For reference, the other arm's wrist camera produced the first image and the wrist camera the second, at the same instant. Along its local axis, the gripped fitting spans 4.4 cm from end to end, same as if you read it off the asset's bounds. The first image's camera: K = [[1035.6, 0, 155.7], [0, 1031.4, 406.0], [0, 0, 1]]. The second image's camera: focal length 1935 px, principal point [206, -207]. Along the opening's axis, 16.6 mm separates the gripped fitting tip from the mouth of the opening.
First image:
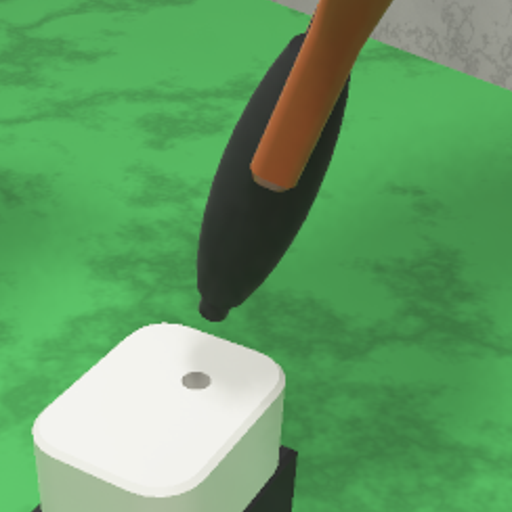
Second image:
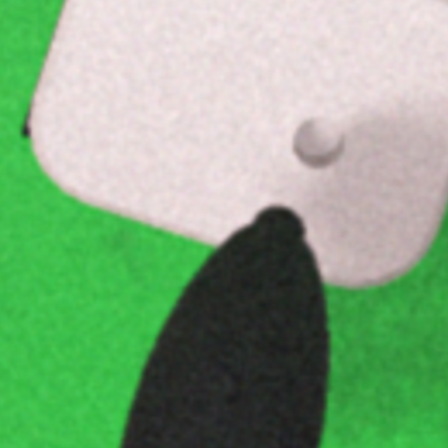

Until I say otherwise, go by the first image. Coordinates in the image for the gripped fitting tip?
[212, 310]
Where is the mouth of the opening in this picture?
[196, 380]
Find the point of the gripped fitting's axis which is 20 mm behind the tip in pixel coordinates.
[254, 211]
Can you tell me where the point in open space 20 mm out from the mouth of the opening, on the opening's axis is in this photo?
[198, 272]
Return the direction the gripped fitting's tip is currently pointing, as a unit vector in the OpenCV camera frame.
[-0.23, 0.57, 0.79]
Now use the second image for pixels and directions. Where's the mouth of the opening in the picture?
[318, 142]
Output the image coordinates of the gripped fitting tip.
[279, 227]
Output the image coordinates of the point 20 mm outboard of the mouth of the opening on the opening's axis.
[333, 200]
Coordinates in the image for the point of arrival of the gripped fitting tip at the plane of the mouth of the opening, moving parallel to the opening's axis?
[272, 177]
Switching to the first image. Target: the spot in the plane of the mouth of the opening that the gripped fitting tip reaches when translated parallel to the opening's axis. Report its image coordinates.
[210, 399]
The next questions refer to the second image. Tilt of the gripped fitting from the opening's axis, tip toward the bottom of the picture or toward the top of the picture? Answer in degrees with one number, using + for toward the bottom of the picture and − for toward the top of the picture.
-17
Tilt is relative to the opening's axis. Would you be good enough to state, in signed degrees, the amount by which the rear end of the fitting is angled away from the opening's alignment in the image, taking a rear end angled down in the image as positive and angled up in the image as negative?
+17°
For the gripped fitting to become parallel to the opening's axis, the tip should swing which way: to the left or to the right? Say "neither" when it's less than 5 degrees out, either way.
Left
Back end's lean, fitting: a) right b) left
b
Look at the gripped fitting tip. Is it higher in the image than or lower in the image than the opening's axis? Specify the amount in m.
Lower, 0.0031 m
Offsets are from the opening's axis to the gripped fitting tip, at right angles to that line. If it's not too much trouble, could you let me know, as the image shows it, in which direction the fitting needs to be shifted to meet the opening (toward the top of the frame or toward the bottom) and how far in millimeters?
Toward the top of the frame, 3.1 mm
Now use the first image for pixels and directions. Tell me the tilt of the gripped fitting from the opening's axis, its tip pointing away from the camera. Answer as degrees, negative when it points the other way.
14
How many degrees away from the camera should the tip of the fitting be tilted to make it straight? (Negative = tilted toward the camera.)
-14°
